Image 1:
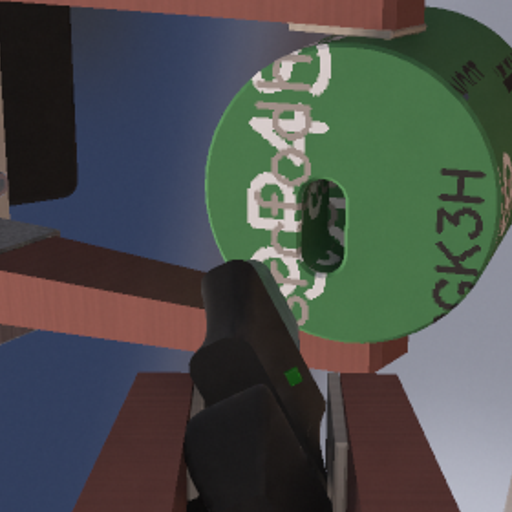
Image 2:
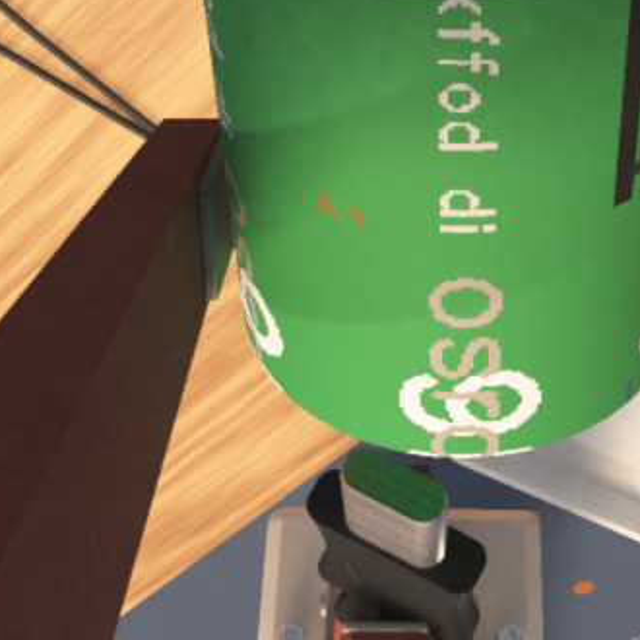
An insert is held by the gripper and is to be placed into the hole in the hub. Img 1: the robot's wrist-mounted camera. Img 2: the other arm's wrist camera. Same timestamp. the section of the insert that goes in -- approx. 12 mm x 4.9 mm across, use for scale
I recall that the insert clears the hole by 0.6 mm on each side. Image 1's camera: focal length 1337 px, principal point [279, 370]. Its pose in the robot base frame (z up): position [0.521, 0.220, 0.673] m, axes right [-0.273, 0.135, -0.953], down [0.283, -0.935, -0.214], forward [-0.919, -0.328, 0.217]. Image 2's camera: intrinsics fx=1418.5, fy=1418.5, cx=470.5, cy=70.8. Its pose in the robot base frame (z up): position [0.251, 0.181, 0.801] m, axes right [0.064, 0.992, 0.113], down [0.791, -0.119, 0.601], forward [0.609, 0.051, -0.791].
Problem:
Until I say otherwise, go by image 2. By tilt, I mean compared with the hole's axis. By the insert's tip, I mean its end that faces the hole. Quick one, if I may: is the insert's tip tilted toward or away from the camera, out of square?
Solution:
Toward

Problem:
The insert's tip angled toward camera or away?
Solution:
toward

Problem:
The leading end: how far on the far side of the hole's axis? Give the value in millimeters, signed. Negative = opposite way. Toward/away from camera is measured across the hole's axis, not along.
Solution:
0.2

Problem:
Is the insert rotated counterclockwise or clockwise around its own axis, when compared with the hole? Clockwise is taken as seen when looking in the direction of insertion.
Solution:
Counterclockwise

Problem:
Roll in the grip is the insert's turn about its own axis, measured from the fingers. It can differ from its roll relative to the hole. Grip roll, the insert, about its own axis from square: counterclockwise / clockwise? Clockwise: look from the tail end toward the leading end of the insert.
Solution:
Counterclockwise
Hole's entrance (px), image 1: [322, 228]
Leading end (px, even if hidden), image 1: [264, 302]
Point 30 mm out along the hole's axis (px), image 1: [251, 293]
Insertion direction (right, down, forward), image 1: [0.30, -0.34, 0.89]
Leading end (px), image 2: [393, 484]
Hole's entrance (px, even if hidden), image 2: [416, 312]
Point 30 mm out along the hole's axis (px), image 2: [421, 515]
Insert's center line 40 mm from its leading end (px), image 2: [398, 597]
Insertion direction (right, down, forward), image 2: [0.00, -0.81, -0.59]
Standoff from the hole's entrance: 25.1 mm
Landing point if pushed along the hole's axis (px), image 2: [386, 311]
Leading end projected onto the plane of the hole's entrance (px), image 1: [322, 247]

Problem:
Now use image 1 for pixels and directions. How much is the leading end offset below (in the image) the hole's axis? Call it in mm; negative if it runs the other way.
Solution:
2.7

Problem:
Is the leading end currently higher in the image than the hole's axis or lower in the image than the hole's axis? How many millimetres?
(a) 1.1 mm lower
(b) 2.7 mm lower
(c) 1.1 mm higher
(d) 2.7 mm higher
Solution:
b
